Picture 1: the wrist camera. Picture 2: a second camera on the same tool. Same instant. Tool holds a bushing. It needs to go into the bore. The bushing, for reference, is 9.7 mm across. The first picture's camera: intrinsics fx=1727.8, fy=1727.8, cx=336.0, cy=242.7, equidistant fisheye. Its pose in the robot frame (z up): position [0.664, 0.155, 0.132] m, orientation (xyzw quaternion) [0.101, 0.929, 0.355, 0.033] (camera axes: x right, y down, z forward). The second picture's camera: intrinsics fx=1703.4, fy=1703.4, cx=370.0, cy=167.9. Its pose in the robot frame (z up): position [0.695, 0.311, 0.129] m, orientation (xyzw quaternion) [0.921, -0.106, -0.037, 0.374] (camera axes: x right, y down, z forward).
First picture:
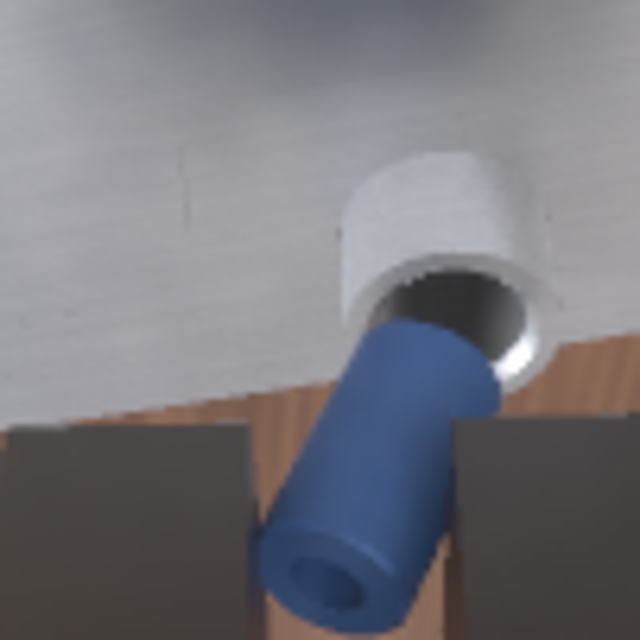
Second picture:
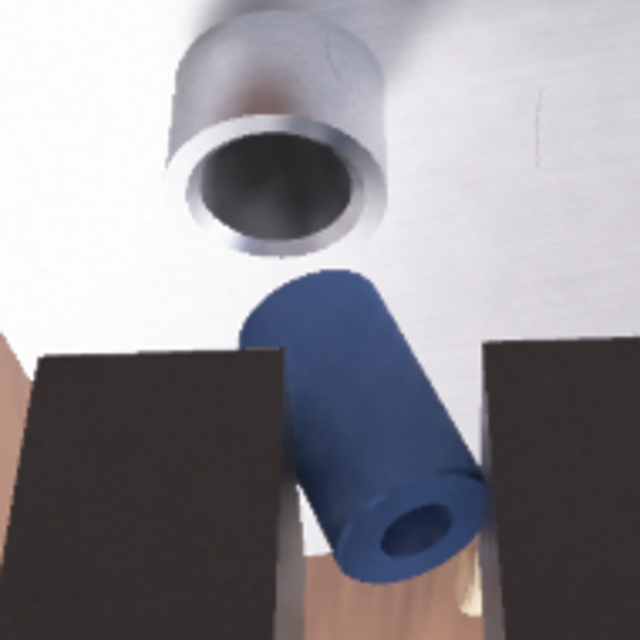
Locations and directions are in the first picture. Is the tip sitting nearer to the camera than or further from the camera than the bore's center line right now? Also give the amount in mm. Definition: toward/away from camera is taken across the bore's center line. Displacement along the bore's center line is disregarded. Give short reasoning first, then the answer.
The first picture: tip at (427, 379), bore at (452, 333)
The second picture: tip at (309, 326), bore at (275, 197)
Let g be the gap along the axis, d the offset away from the first picture's camera, and s the offset to the right in the first picture
s ≈ -1.8 mm
In the first picture it looks 2.7 mm out along the axis: 0.71 g + 0.71 d + 0.01 s = 2.7
In the second picture it looks 8.0 mm out along the axis: 0.71 g - 0.7 d + 0.12 s = 8.0
Solving: g = 7.7 mm, d = -3.9 mm
=> 3.9 mm nearer

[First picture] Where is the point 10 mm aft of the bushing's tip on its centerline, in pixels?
(370, 497)

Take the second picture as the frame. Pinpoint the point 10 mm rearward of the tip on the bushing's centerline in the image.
(371, 443)

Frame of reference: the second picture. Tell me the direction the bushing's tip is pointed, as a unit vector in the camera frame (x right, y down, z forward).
[-0.39, -0.63, 0.67]

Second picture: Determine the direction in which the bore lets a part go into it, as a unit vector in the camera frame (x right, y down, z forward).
[-0.01, -0.70, 0.72]

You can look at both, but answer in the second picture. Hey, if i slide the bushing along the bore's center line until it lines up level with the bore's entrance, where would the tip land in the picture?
(311, 236)

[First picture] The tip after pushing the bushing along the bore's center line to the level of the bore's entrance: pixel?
(421, 292)

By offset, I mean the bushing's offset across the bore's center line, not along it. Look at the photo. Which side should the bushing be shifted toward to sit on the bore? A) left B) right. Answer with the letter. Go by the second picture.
A

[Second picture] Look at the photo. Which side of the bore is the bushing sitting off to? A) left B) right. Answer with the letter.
B
